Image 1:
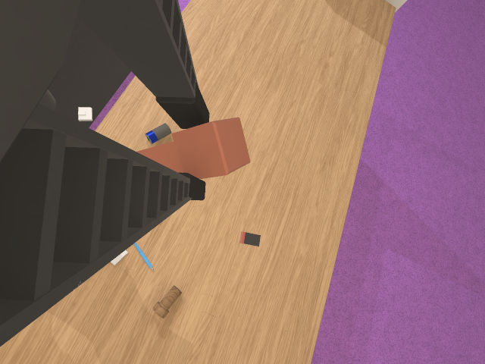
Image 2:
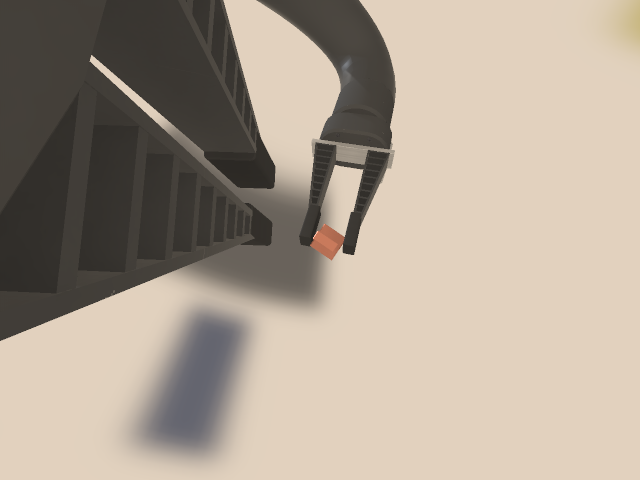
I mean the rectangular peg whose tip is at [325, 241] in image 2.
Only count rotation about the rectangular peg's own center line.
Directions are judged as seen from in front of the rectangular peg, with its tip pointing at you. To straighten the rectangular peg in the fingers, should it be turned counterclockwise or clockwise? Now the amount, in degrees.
23° counterclockwise
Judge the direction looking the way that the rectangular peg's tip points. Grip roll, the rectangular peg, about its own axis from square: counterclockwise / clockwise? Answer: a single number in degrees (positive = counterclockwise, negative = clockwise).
23
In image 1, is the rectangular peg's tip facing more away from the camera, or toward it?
Away
